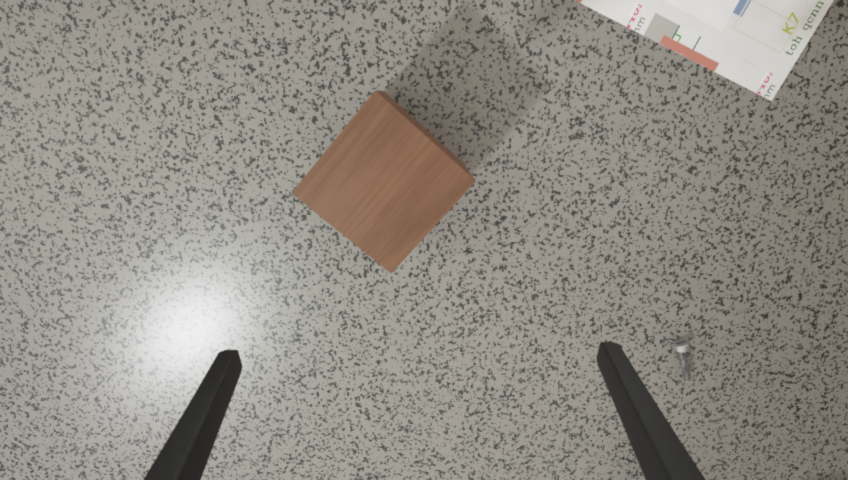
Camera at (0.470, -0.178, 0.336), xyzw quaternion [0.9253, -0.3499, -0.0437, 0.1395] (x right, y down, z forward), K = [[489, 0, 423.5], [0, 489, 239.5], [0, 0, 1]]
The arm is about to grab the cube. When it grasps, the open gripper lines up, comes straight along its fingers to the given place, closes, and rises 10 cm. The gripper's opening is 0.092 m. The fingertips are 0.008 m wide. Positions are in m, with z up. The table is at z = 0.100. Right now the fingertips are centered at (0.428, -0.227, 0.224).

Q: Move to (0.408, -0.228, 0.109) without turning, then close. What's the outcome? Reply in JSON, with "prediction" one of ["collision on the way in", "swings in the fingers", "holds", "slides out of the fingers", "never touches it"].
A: {"prediction": "never touches it"}

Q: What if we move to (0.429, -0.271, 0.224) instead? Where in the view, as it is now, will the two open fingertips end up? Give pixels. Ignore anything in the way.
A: (358, 460) and (689, 452)
